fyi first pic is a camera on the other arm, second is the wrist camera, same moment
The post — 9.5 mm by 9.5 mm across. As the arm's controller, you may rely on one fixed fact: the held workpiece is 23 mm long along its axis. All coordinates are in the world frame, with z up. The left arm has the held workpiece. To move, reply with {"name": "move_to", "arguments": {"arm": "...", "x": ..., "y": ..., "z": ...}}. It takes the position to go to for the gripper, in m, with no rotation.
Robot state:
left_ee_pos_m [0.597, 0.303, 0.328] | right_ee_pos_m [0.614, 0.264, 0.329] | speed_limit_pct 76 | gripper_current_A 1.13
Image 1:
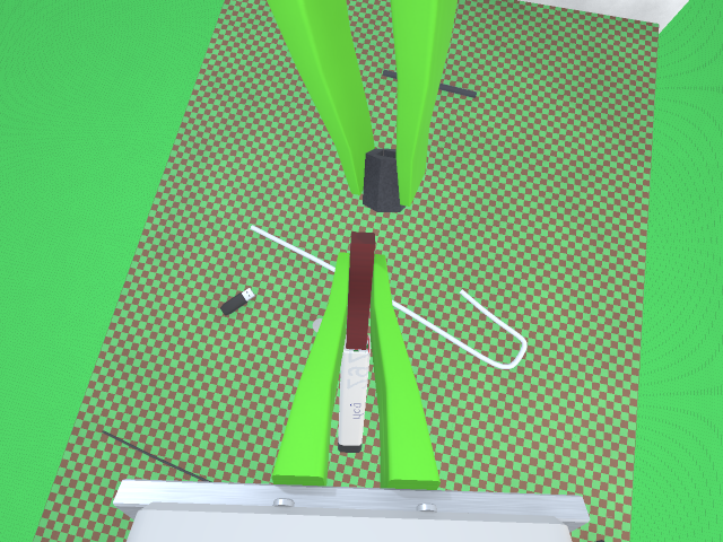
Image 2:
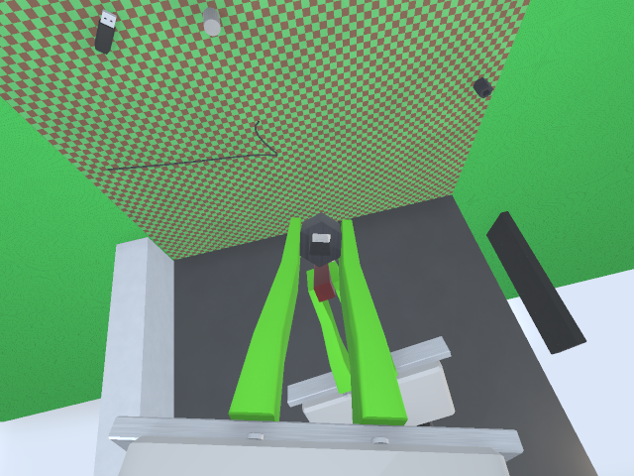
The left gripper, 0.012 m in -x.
{"name": "move_to", "arguments": {"arm": "left", "x": 0.585, "y": 0.303, "z": 0.328}}
